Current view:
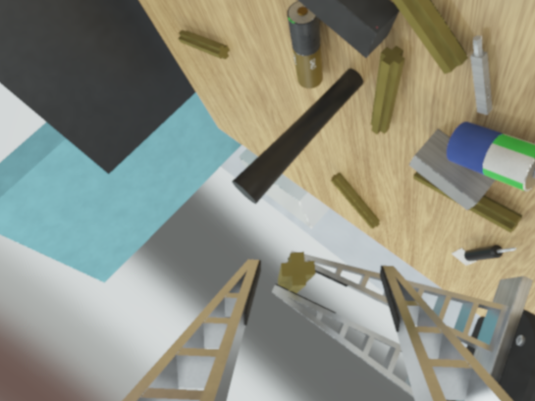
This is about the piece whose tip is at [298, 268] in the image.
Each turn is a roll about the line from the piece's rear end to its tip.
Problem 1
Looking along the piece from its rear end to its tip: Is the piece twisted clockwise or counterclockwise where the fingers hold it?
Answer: clockwise
